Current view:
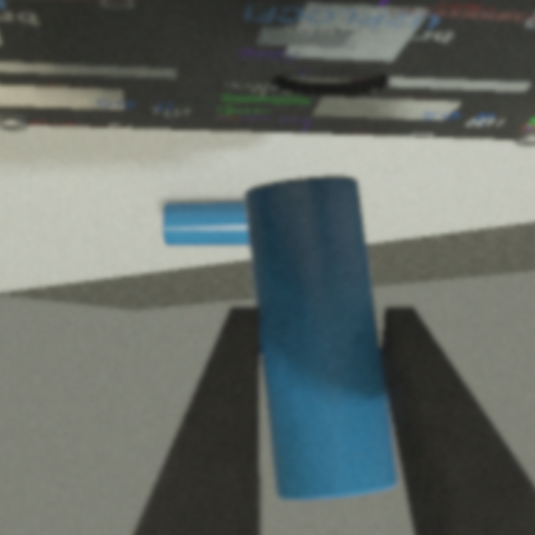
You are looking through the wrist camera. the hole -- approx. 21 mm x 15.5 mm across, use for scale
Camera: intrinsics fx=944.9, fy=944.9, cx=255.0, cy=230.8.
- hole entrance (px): [330, 82]
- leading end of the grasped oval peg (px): [300, 184]
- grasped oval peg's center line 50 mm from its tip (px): [335, 477]
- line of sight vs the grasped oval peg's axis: 79°
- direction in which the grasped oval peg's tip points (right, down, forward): [-0.11, -0.98, 0.15]
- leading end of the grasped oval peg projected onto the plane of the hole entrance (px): [299, 90]
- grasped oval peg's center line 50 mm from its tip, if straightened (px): [306, 480]
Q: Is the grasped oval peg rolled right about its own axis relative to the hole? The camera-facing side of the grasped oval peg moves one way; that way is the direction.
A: no
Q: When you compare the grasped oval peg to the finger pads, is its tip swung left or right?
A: left
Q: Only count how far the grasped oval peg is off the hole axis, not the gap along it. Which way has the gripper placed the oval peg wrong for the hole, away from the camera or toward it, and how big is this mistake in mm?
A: Away from the camera, 3.6 mm.
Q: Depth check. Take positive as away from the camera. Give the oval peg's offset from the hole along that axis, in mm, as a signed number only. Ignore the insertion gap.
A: +3.6
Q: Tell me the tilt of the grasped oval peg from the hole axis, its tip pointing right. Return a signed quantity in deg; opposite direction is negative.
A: -6
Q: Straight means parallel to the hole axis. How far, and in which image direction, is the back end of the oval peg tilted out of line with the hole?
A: 6° to the right
